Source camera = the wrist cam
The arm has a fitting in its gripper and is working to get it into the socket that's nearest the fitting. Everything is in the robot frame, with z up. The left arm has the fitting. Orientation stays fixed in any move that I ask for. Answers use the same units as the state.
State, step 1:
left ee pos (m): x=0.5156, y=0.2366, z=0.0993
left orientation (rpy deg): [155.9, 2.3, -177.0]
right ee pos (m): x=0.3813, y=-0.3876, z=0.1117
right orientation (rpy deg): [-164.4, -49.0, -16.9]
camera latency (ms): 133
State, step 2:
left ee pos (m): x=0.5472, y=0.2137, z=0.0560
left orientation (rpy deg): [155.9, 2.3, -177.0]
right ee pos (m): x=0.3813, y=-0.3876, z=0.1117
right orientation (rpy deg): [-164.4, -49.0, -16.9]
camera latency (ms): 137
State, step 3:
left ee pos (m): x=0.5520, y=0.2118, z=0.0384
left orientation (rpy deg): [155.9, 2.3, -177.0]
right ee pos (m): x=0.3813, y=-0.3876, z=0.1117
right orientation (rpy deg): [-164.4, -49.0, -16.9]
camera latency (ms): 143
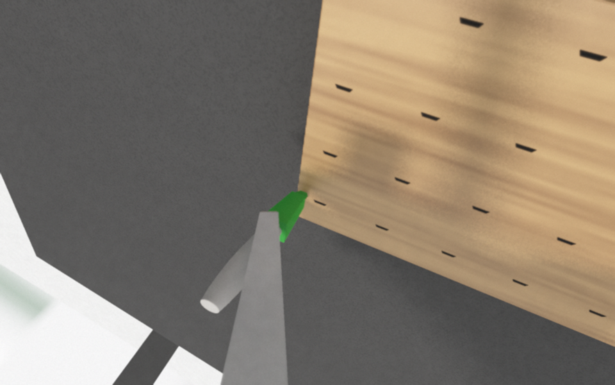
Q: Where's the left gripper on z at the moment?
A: 0.0384 m

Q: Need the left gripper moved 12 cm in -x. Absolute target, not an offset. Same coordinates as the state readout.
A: x=0.4320, y=0.2118, z=0.0384

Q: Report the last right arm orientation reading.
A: [-164.4, -49.0, -16.9]

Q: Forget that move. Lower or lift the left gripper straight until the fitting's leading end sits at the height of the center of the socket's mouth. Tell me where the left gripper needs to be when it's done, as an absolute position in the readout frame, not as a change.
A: x=0.5520, y=0.2118, z=0.0381
